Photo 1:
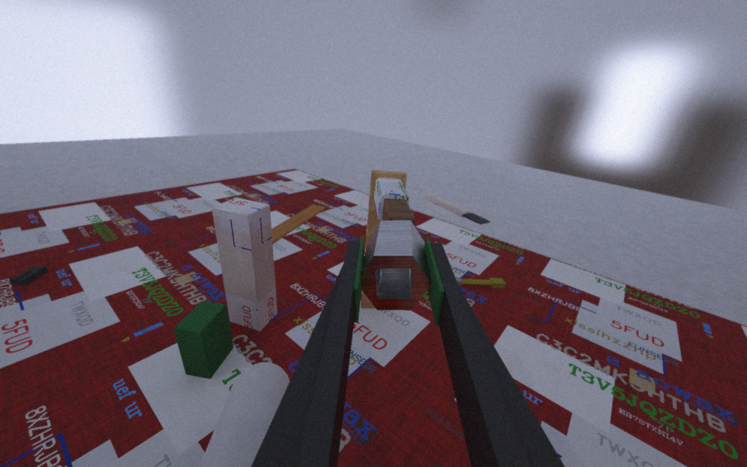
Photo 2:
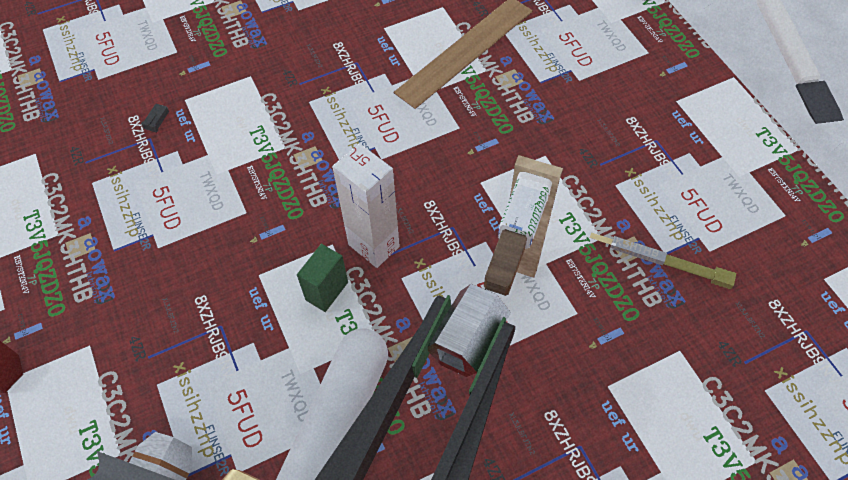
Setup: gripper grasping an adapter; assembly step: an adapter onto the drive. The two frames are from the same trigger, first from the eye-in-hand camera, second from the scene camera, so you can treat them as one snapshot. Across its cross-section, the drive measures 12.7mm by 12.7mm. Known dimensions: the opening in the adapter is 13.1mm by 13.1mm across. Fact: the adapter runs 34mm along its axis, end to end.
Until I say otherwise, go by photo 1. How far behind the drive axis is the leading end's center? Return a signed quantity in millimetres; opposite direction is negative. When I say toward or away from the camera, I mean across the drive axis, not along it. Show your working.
Photo 1: leading end at (396,243), drive at (401,230)
Photo 2: leading end at (485,301), drive at (495,288)
Let g be the gap along the axis, d the offset away from photo 1's camera, and s the offset to the right in photo 1
s ≈ -4.1 mm
In photo 1 it looks 5.0 mm out along the axis: 0.45 g + 0.89 d + 0.03 s = 5.0
In photo 2 it looks 7.4 mm out along the axis: 0.9 g + 0.39 d - 0.2 s = 7.4
Solving: g = 6.2 mm, d = 2.6 mm
=> 2.6
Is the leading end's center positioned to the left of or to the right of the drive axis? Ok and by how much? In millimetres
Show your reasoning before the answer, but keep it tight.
Leading end at (396,243), drive at (401,230)
Gap along the axis ≈ 6.2 mm
Pushed straight on, it lands at (394,237)
Its miss has a component of 8.4 px to the left
Scale that way ≈ 2.07 px/mm
Offset = 8.4 / 2.07 = 4.1 mm
=> left, 4.1 mm
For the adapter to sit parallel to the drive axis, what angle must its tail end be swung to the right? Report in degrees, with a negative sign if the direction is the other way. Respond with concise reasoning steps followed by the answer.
Leading end at (396,243)
30 mm back along its center line: (394,277)
If it were straight, that would be at (406,279)
The difference has a component of 10.8 px to the left
At about 2.63 px/mm, that's 10.8 / 2.63 = 4.1 mm
Its tail end leans asin(4.1 / 30) = 8° that way, so its leading end points to the right
=> 8
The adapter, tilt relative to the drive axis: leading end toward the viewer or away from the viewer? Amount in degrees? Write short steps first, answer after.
Leading end at (396,243)
30 mm back along its center line: (394,277)
If it were straight, that would be at (406,279)
The difference has a component of 4.8 px toward the viewer
At about 2.18 px/mm, that's 4.8 / 2.18 = 2.2 mm
Its tail end leans asin(2.2 / 30) = 4° that way, so its leading end points away from the viewer
=> away, 4 deg
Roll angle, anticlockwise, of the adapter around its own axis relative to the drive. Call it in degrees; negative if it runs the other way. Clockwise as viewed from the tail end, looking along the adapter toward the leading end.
8
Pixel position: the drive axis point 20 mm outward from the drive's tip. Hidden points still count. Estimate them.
(407,250)
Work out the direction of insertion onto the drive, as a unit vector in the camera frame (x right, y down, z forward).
[-0.07, -0.45, 0.89]
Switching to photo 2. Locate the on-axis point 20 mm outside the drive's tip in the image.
(482,324)
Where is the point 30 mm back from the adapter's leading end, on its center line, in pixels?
(455,352)
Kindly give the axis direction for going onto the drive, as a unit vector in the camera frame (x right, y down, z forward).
[0.36, -0.82, 0.46]
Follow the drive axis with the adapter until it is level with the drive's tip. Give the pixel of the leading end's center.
(489,290)
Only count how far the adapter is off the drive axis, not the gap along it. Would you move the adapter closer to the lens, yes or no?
Yes
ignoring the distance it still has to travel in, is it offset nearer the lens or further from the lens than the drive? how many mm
further from the lens, 4.2 mm
